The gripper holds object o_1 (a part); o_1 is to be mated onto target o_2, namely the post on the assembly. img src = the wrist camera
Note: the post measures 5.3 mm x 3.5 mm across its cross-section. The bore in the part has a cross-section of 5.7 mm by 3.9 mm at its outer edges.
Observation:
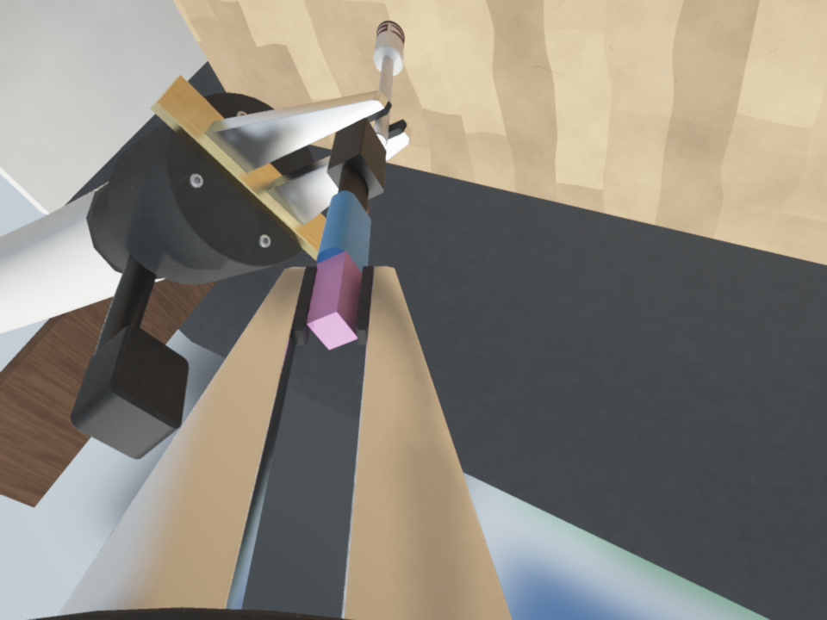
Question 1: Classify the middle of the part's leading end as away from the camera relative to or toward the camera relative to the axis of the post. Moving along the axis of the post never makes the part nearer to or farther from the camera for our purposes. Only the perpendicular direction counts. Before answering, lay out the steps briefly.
Leading end at (361, 142), post at (380, 140)
Gap along the axis ≈ 13.7 mm
Pushed straight on, it lands at (364, 120)
Its miss has a component of 16.8 px toward the camera
Scale that way ≈ 3.2 px/mm
Offset = 16.8 / 3.2 = 5.2 mm
=> Toward
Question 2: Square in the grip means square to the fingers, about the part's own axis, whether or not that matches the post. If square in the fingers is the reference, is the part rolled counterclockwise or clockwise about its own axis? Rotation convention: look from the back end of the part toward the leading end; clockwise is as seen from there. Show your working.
Across its leading end, its midline runs from (345, 150) to (377, 134)
Square in the fingers, that would run from (343, 142) to (379, 142)
So it's rolled about 27° counterclockwise
=> Counterclockwise
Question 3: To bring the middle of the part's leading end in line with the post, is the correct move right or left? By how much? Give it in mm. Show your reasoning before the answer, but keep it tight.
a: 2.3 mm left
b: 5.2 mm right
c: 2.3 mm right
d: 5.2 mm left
Leading end at (361, 142), post at (380, 140)
Gap along the axis ≈ 13.7 mm
Pushed straight on, it lands at (364, 120)
Its miss has a component of 17.9 px left
Scale that way ≈ 3.43 px/mm
Offset = 17.9 / 3.43 = 5.2 mm
=> b
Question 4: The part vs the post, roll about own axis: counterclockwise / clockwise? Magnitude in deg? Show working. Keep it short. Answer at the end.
Across its leading end, its midline runs from (345, 150) to (377, 134)
Matched to the post, that would run from (348, 153) to (374, 131)
So it's rolled about 13° clockwise
=> Clockwise, 13°
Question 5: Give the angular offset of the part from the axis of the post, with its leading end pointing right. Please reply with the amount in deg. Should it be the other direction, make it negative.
0
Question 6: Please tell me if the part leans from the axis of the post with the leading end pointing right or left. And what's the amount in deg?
0°
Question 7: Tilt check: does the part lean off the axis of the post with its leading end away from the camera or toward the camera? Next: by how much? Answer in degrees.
0°
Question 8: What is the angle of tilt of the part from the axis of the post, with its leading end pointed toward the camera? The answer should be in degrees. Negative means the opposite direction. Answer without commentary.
0
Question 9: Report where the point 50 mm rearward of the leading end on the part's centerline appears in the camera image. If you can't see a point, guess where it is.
(345, 248)
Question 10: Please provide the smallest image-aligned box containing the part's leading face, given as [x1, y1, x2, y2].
[334, 115, 387, 167]
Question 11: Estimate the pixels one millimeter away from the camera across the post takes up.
3.1
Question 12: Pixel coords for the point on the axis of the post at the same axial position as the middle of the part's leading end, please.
(378, 162)
